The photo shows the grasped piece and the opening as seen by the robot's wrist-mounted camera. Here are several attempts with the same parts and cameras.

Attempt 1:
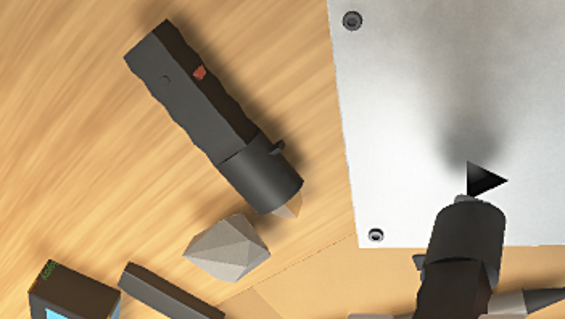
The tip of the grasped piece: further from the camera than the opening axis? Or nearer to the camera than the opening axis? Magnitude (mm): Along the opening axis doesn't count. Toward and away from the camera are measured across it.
1.1 mm further
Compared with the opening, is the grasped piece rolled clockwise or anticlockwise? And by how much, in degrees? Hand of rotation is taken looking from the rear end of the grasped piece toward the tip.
14 deg anticlockwise
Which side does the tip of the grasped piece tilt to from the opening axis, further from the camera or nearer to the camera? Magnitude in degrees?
1 deg nearer
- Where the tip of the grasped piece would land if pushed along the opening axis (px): [472, 185]

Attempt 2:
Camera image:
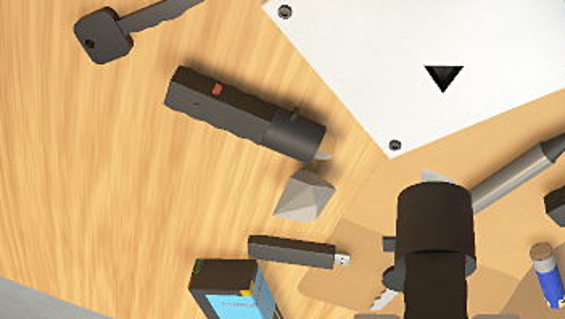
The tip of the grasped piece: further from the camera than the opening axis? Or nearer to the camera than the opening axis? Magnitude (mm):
5.5 mm nearer
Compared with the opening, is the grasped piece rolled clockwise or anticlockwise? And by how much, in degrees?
29 deg clockwise
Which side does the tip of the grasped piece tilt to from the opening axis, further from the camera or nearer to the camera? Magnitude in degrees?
0 deg
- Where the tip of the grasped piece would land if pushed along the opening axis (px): [434, 60]

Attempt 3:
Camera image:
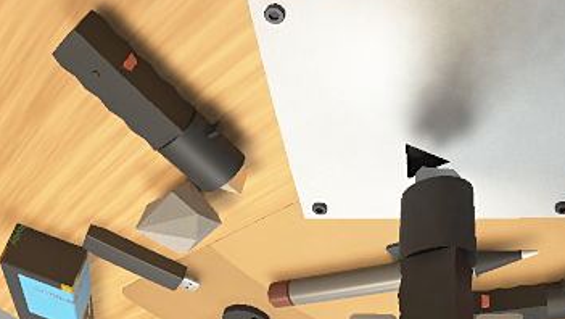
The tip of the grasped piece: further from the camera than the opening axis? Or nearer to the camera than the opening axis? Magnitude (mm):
3.6 mm nearer
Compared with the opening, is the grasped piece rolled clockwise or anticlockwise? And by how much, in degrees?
24 deg anticlockwise
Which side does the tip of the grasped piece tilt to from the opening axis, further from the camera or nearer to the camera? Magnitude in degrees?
1 deg nearer
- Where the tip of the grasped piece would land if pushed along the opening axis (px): [437, 151]

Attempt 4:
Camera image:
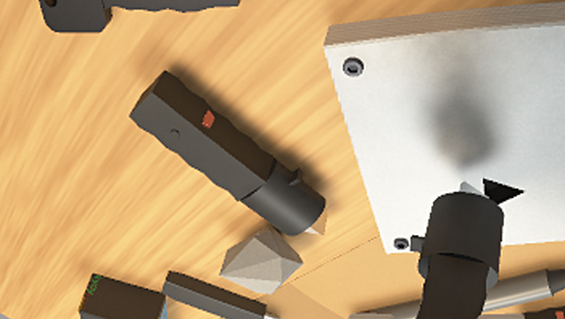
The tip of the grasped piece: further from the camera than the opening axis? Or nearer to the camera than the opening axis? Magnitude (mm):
7.8 mm nearer
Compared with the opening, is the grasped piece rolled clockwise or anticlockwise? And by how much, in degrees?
13 deg clockwise
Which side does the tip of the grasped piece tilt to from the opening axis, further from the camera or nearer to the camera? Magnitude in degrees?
6 deg further
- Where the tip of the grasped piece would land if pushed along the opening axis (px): [470, 174]

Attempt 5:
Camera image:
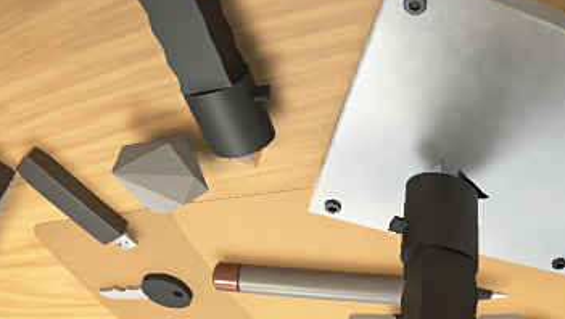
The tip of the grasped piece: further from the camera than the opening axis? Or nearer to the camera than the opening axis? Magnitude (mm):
8.3 mm nearer
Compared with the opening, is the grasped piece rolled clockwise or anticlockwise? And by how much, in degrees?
5 deg clockwise
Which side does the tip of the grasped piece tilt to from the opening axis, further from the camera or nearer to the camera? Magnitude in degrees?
4 deg nearer
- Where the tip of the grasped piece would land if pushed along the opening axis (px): [442, 166]

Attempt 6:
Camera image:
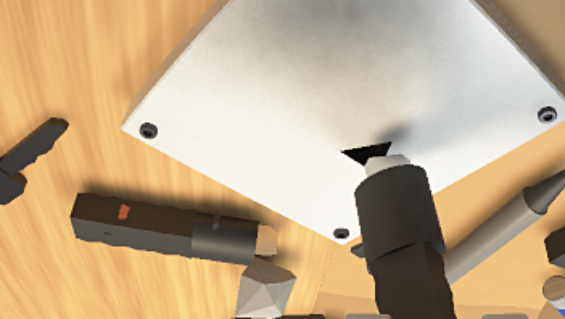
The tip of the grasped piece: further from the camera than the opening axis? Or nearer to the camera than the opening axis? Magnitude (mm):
2.5 mm nearer
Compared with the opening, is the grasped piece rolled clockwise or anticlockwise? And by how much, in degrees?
14 deg clockwise
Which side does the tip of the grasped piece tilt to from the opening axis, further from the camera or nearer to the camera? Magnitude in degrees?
3 deg nearer
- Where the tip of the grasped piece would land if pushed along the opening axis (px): [384, 148]
